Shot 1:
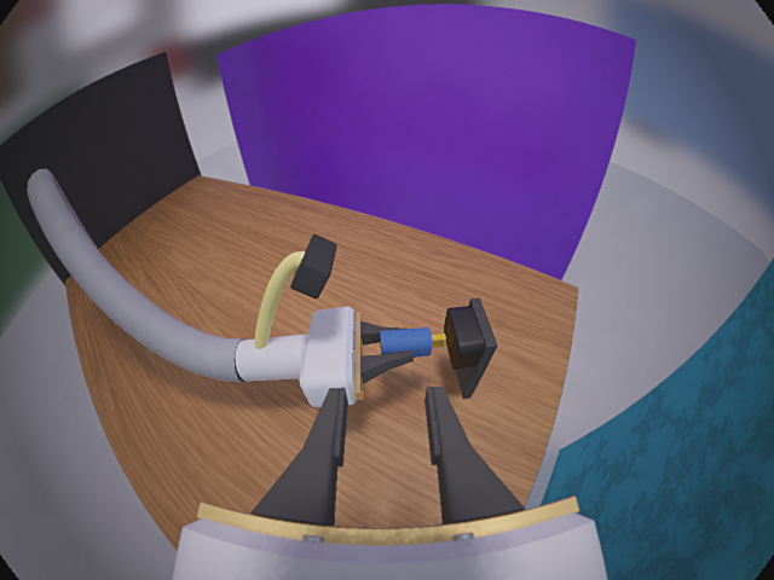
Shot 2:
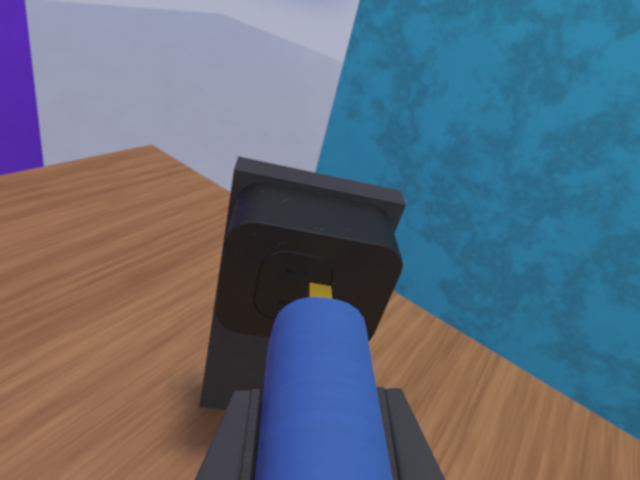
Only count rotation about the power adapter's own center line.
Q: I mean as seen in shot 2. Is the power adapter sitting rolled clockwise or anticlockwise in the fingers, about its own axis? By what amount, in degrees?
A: 14.5 deg clockwise
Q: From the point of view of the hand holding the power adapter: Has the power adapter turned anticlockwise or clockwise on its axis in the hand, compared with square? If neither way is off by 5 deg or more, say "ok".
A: clockwise
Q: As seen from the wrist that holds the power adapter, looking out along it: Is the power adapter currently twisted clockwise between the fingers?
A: yes
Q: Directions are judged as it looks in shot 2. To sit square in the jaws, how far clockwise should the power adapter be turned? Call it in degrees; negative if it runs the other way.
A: -14.5
